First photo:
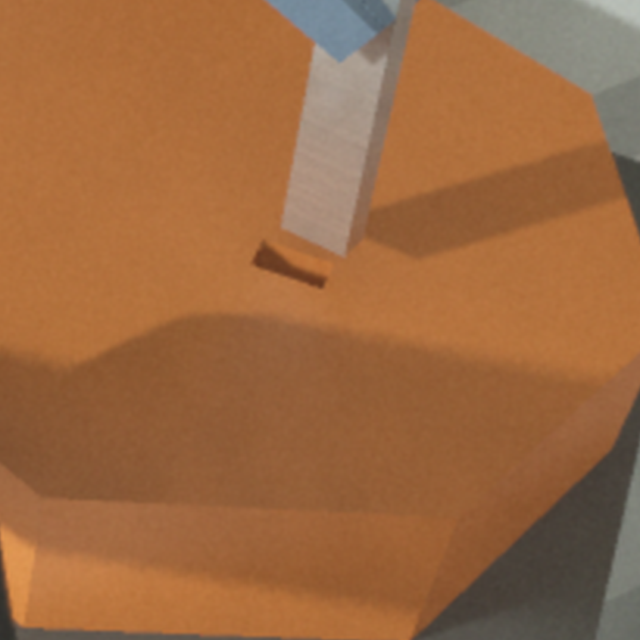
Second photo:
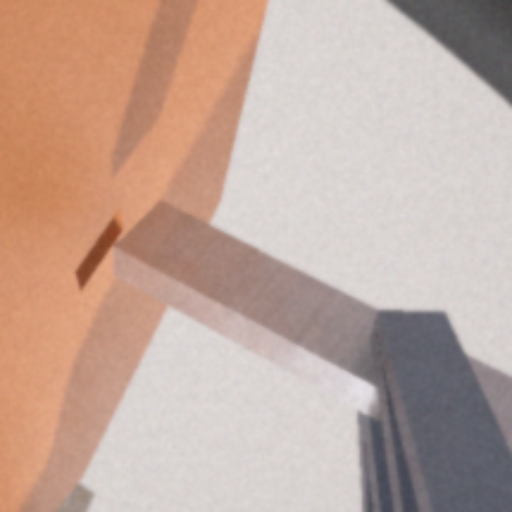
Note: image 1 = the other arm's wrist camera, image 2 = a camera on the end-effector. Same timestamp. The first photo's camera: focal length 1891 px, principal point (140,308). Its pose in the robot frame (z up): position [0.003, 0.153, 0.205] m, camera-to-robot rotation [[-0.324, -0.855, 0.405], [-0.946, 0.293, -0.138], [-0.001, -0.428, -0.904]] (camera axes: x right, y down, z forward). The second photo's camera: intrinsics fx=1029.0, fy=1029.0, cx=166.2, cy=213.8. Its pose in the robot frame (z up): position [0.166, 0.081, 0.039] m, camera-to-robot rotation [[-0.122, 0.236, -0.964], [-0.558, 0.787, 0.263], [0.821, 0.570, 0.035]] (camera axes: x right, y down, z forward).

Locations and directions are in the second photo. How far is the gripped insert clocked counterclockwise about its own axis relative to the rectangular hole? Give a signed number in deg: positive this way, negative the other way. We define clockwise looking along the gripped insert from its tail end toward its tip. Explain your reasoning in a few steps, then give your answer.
Across its tip, its midline runs from (113,261) to (159,214)
Matched to the rectangular hole, that would run from (113,267) to (159,208)
So it's rolled about 15° clockwise
Answer: -15
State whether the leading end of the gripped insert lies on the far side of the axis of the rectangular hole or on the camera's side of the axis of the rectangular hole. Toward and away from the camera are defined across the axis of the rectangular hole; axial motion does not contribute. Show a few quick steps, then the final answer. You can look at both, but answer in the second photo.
The second photo: tip at (136,237), rectangular hole at (100,250)
The first photo: tip at (321,233), rectangular hole at (292,264)
Let g be the gap along the axis, d the offset away from the second photo's camera, and s the offset downward in the second photo
s ≈ -2.5 mm
In the second photo it looks 2.4 mm out along the axis: 0.94 g + 0.33 d = 2.4
In the first photo it looks 3.7 mm out along the axis: 0.74 g - 0.64 d - 0.19 s = 3.7
Solving: g = 3.1 mm, d = -1.5 mm
Answer: Camera's side
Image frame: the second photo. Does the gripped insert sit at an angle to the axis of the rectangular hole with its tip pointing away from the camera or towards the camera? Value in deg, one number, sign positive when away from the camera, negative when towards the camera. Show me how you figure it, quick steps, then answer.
Tip at (136,237)
20 mm back along its center line: (336,342)
If it were straight, that would be at (341,338)
The difference has a component of 2.1 px towards the camera
At about 1.19 px/mm, that's 2.1 / 1.19 = 1.8 mm
Its tail end leans asin(1.8 / 20) = 5° that way, so its tip points away from the camera
Answer: 5
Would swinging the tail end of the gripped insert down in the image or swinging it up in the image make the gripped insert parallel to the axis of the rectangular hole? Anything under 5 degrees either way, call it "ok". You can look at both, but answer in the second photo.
ok
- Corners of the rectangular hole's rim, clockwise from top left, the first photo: (262,239), (334,263), (322,289), (250,264)
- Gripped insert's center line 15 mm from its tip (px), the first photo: (347,106)
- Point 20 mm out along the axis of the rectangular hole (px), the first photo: (333,106)
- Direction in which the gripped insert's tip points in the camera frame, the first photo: [-0.10, 0.76, 0.64]
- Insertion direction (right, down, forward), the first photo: [-0.13, 0.70, 0.70]
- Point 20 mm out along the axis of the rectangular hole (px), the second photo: (297,349)
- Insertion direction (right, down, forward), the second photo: [-0.86, -0.41, 0.29]
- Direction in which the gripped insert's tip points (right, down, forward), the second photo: [-0.83, -0.42, 0.38]
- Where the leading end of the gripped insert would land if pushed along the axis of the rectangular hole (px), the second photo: (107,222)
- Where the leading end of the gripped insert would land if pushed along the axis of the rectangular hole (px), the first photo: (315,255)
